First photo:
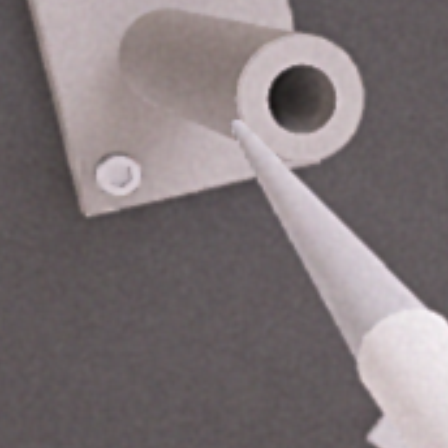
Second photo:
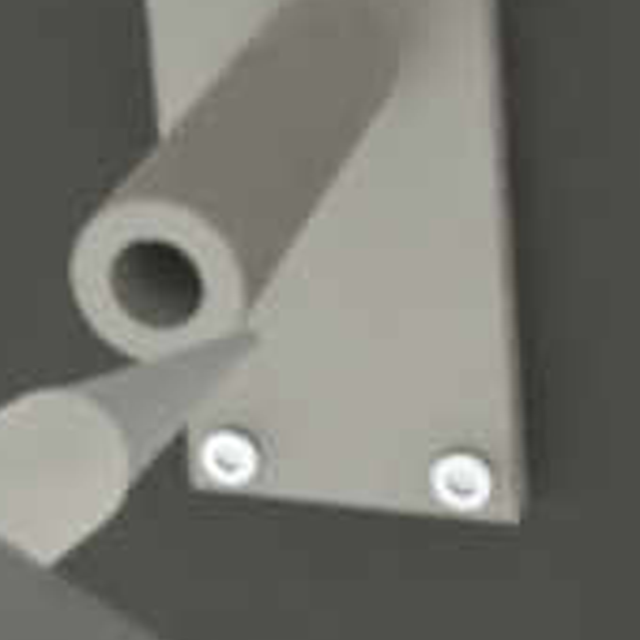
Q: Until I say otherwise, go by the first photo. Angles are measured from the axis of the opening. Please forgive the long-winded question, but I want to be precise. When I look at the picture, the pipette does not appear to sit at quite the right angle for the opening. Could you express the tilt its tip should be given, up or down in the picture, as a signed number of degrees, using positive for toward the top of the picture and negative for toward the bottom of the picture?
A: -14.1°

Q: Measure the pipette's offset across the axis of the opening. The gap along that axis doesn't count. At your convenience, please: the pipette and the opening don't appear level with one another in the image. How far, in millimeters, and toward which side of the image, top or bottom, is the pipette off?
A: Toward the bottom, 5.3 mm

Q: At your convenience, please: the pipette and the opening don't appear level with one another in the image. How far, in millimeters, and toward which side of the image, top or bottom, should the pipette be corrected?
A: Toward the top, 5.3 mm

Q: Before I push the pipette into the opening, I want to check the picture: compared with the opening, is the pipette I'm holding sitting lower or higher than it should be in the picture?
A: lower

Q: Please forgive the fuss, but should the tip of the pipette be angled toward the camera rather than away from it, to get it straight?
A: No

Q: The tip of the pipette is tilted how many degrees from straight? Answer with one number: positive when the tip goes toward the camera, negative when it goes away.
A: +6.0°

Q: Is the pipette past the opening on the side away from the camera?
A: No

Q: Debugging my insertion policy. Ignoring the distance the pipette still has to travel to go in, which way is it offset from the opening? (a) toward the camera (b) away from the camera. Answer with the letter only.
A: a

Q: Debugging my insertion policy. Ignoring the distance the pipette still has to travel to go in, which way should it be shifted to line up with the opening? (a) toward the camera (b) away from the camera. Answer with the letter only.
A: b
